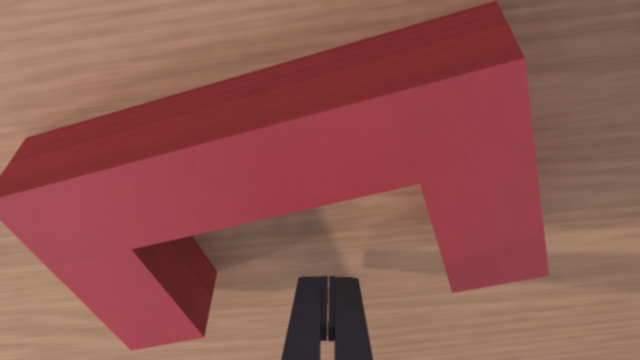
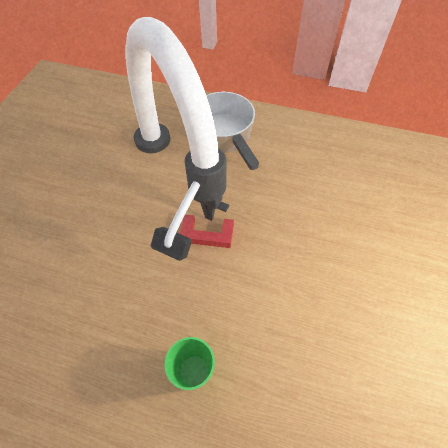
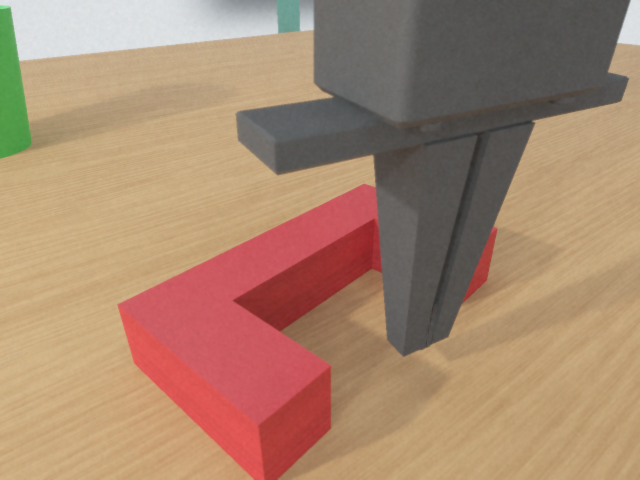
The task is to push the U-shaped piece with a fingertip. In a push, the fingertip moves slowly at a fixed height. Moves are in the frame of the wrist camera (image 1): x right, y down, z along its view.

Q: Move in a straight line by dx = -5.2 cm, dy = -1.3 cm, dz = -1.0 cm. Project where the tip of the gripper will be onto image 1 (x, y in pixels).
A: (117, 238)

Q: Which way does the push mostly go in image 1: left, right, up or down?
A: left

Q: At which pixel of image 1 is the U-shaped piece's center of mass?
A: (272, 185)

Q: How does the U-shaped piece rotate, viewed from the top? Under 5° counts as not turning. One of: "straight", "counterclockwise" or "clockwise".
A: clockwise

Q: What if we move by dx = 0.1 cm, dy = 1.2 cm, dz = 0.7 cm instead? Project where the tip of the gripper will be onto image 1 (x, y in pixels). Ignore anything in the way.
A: (333, 323)

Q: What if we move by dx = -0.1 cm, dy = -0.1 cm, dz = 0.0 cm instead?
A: (323, 278)

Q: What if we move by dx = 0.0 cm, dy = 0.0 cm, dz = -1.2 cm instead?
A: (329, 291)
